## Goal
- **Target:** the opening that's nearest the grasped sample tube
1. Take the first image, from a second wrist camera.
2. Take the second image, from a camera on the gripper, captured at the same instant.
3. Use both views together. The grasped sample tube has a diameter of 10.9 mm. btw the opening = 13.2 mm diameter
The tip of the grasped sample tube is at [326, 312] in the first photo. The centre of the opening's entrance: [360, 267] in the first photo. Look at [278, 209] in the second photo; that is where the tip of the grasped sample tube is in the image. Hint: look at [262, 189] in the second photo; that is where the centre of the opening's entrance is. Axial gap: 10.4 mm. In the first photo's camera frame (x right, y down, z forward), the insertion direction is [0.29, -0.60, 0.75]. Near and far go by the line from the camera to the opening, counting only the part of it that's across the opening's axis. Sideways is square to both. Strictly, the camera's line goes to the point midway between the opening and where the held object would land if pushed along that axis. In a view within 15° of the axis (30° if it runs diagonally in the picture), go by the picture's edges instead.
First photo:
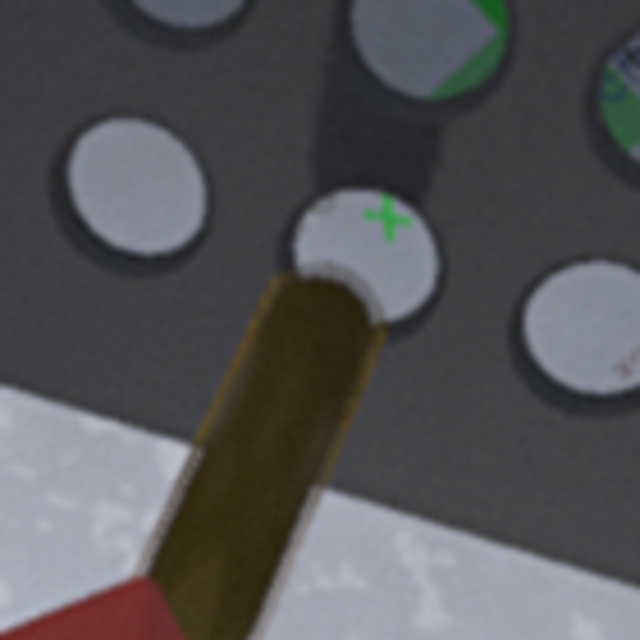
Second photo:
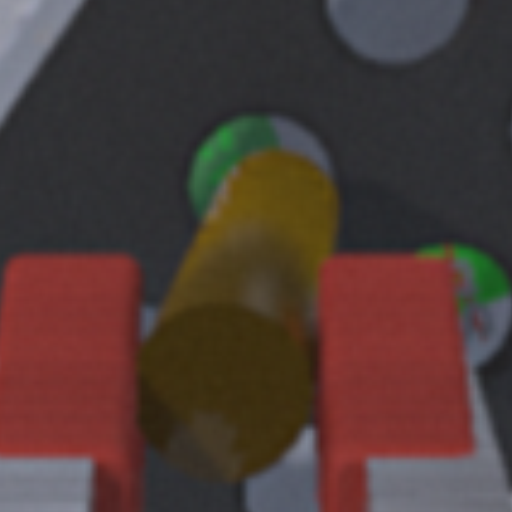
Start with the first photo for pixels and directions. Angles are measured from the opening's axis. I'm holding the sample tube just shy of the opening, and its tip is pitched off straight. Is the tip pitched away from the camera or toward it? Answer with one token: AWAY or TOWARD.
TOWARD
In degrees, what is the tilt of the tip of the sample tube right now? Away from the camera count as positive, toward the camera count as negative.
-8.0°
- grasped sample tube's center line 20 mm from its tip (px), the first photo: [264, 452]
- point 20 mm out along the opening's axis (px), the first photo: [308, 368]
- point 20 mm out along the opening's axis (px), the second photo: [278, 241]
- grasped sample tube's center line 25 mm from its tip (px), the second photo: [262, 258]
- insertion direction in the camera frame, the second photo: [-0.06, -0.30, 0.95]
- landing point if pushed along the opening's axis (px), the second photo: [269, 183]
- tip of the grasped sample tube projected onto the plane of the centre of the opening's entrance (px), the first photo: [351, 262]
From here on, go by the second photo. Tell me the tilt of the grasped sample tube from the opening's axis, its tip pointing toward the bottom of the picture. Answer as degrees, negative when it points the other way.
+4.3
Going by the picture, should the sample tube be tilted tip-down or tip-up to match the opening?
tip-up
